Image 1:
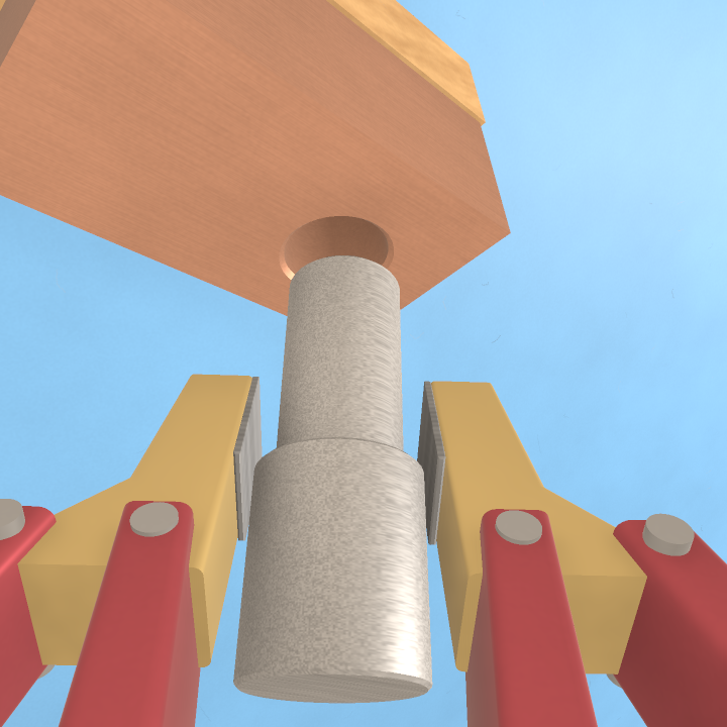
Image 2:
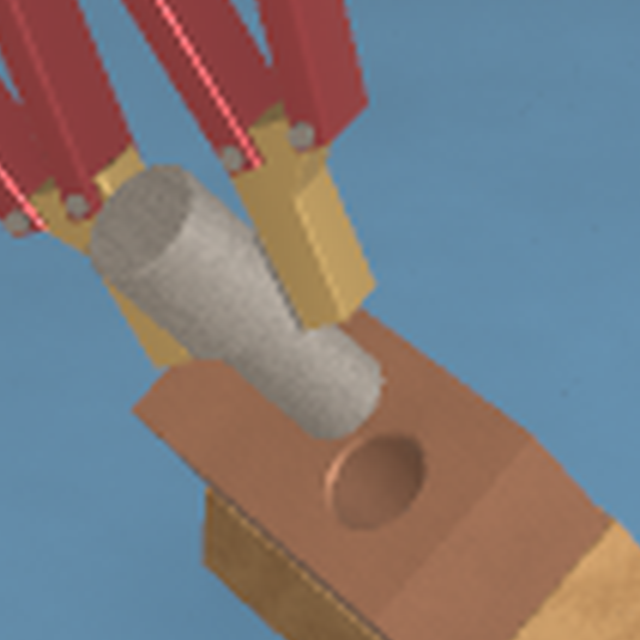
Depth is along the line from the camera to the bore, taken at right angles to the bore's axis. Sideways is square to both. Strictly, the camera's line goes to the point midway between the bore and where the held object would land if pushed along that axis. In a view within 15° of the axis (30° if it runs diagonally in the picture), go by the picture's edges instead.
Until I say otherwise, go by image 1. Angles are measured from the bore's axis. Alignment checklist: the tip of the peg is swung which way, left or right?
right
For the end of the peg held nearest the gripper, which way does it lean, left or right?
left
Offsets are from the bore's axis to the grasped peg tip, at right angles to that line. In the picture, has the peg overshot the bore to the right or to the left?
It has overshot to the right.
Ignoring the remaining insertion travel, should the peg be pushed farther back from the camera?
Yes.
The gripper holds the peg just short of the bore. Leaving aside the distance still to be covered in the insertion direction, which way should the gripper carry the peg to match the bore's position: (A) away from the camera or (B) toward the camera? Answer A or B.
A
